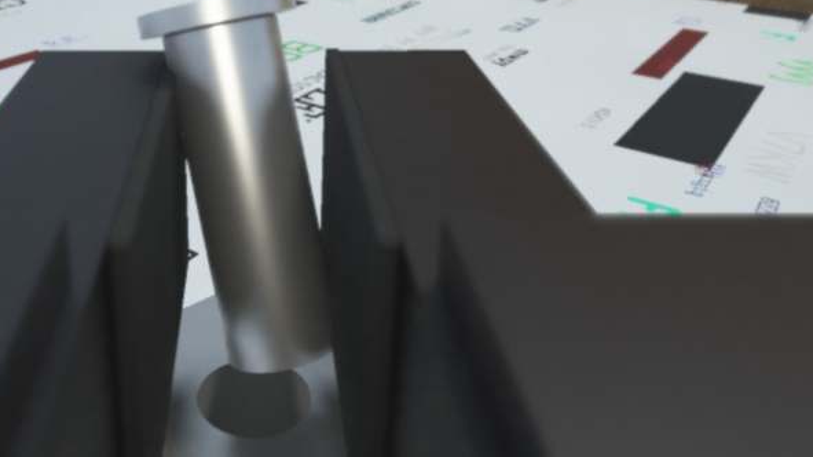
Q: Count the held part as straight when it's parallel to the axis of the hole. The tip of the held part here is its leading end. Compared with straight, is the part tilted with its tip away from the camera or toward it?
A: It's tilted with its tip toward the camera.

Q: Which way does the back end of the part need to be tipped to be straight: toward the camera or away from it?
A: The back end needs to be tipped toward the camera.

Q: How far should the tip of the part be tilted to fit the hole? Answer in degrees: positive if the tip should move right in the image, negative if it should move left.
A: -12°

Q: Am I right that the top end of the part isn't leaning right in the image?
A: Yes

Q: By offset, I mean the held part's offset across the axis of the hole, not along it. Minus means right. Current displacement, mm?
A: -2.9 mm

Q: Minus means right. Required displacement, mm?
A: 2.9 mm

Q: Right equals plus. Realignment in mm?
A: -2.9 mm
